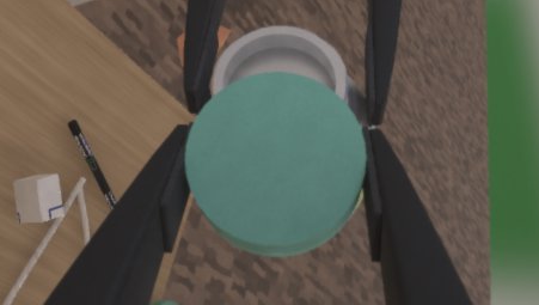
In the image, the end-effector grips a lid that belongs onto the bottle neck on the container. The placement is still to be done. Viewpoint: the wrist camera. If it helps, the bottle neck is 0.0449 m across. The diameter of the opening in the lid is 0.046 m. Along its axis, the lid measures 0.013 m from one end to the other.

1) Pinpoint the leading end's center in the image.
(276, 167)

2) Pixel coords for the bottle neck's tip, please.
(278, 81)

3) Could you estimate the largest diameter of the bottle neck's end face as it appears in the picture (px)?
132

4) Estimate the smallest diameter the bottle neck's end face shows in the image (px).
117

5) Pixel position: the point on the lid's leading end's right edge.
(361, 159)

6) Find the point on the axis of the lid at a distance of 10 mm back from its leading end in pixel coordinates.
(275, 155)

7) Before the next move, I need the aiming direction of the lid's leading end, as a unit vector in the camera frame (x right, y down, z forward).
[0.09, 0.56, 0.83]

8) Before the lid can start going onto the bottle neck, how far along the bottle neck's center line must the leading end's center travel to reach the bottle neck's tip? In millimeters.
1 mm

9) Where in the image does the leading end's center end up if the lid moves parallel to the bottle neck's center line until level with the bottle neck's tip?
(277, 169)

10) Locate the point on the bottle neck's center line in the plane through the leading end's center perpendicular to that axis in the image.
(278, 79)

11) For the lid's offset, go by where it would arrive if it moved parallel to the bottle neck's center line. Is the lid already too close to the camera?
Yes

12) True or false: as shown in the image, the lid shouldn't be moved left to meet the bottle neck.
True

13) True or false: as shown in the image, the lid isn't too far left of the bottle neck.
False

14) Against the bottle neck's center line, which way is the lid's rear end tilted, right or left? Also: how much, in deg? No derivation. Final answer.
0 degrees

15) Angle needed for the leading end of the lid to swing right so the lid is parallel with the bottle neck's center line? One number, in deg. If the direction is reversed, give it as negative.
0
